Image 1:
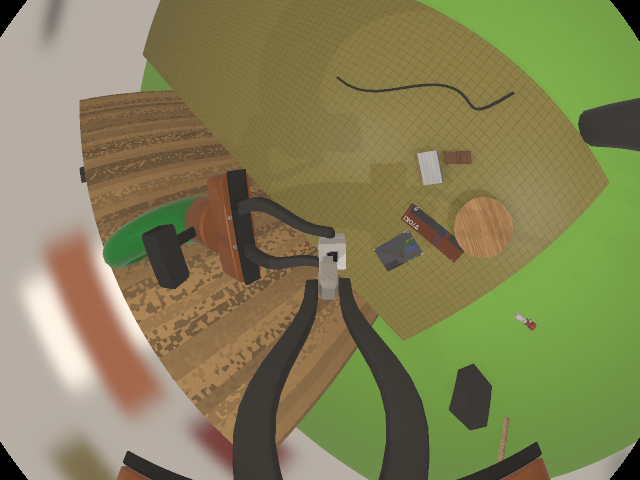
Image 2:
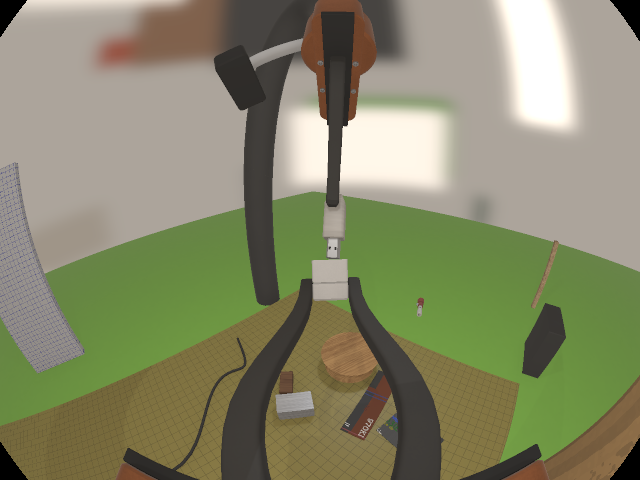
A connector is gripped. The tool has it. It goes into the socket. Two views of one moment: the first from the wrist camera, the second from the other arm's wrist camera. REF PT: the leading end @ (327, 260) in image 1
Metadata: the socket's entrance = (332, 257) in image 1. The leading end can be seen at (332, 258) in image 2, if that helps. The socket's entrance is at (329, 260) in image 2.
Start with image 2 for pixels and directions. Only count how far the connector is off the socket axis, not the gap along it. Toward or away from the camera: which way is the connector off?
Toward the camera
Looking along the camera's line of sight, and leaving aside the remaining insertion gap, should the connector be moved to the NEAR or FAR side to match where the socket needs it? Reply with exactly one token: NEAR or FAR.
FAR
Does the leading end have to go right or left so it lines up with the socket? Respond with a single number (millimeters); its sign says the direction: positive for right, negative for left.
-2.0
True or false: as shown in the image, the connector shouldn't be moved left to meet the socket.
False
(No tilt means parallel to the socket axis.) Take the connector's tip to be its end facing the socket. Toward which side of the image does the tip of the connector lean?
Left
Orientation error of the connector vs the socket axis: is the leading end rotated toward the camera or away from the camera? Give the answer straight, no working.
toward
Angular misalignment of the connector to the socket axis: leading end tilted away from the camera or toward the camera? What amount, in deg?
toward, 2.2°
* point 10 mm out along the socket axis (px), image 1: (332, 262)
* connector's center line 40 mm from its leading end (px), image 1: (328, 293)
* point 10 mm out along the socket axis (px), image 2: (329, 244)
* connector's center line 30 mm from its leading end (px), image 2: (335, 211)
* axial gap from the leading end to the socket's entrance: 1.1 mm
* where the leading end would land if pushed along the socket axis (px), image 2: (332, 260)
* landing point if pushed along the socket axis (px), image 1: (327, 259)
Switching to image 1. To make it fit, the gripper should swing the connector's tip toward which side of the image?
Right
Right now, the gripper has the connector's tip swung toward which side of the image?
Left
